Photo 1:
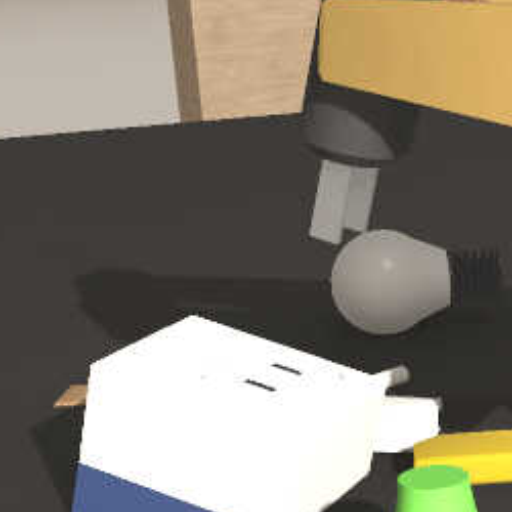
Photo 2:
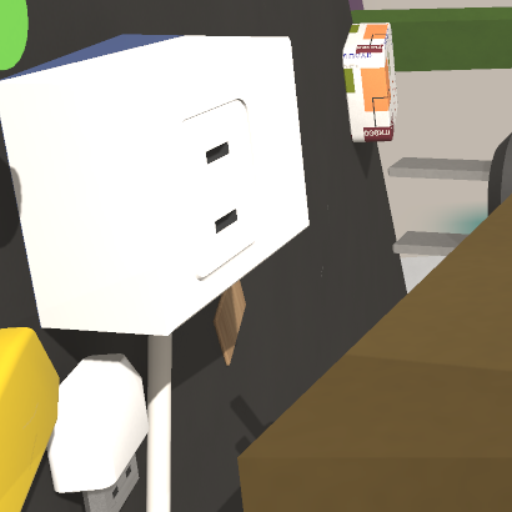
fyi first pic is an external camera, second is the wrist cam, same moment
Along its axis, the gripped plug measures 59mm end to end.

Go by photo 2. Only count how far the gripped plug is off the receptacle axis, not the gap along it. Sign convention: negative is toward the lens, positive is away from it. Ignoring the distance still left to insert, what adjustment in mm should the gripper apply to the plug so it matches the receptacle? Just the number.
9.2
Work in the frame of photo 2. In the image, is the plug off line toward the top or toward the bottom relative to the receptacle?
Toward the bottom
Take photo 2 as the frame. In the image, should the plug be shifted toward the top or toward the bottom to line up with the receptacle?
Toward the top
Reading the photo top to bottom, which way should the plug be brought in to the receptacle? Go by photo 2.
Toward the top
